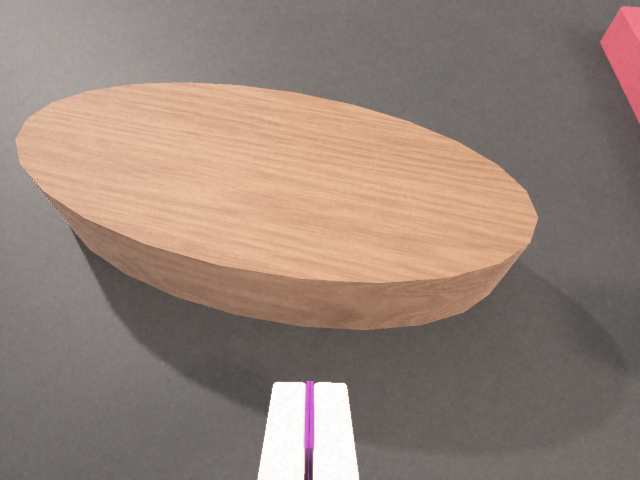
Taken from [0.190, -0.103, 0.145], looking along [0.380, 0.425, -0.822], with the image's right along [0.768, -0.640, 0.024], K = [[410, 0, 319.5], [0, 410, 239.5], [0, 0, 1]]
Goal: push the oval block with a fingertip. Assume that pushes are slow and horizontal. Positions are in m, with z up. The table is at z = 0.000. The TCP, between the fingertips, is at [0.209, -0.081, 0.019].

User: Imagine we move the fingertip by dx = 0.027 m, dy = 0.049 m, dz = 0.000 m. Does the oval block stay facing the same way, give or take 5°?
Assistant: Yes

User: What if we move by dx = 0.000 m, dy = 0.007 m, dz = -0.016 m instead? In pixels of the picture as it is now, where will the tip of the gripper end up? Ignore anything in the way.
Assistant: [295, 399]

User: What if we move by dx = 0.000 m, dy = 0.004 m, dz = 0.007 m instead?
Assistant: [302, 389]

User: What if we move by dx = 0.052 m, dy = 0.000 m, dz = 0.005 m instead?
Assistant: [432, 296]

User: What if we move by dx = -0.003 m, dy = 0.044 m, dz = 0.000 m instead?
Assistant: [220, 304]
